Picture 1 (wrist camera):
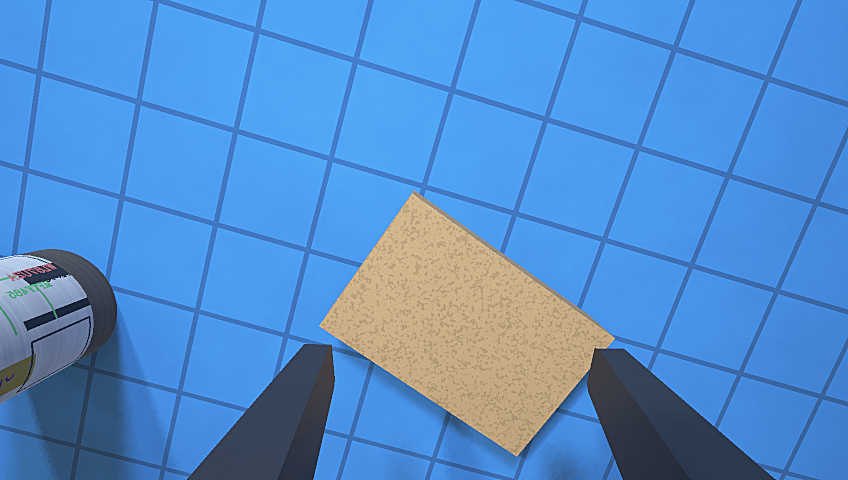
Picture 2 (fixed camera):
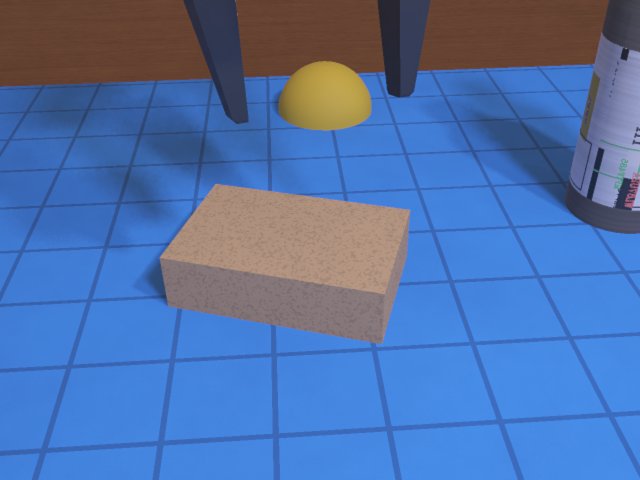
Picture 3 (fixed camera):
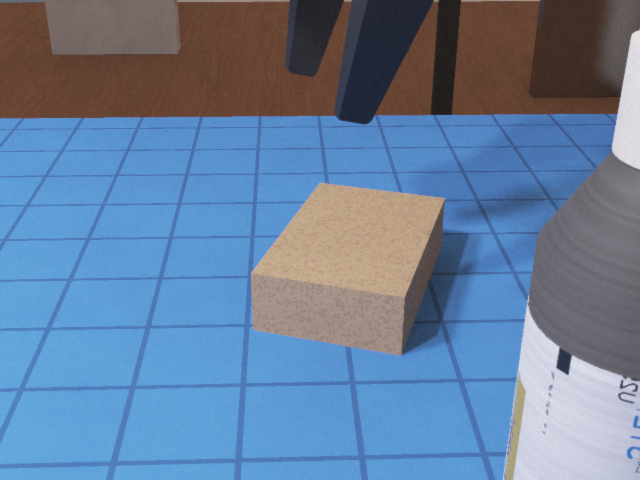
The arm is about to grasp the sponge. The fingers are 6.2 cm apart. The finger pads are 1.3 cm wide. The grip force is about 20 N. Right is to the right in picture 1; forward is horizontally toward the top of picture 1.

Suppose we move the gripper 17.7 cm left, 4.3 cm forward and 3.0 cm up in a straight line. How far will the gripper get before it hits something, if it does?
All the way
